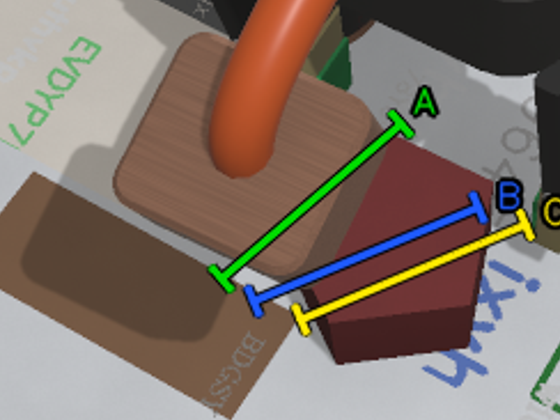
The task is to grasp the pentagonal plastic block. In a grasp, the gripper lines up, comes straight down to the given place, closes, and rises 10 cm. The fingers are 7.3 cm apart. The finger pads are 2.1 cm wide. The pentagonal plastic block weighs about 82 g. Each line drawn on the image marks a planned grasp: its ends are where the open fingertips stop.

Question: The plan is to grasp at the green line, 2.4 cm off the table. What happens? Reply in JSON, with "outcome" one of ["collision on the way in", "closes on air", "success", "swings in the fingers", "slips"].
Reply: {"outcome": "success"}
